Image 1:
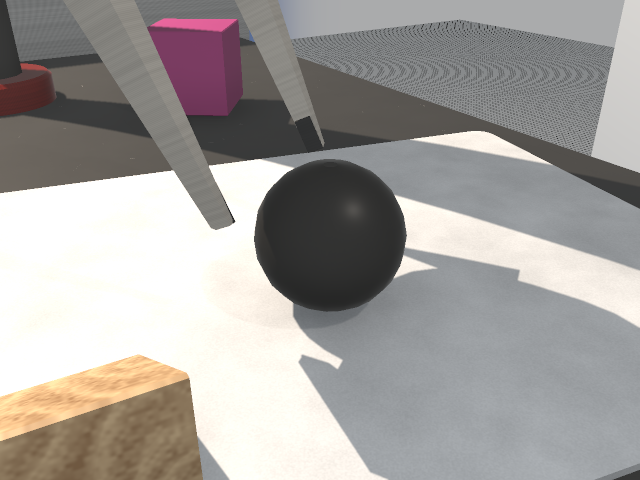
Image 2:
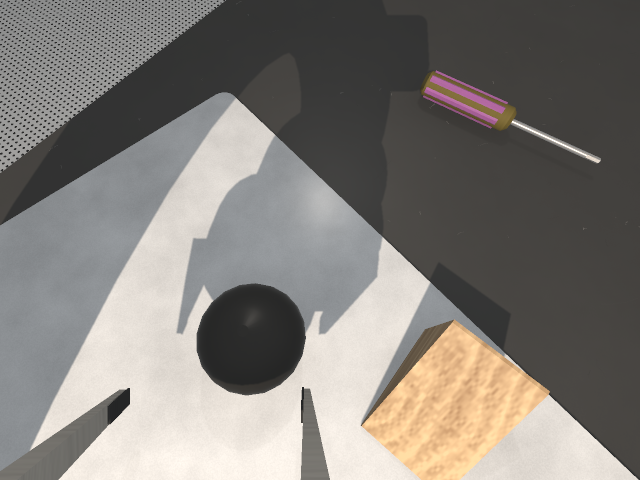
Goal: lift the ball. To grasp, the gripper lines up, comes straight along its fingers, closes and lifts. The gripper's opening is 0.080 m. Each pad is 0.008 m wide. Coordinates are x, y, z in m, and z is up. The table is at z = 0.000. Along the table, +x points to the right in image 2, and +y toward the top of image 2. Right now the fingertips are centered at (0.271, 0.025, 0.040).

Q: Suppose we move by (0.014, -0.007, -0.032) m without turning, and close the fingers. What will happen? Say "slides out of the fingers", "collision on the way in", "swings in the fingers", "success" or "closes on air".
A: closes on air
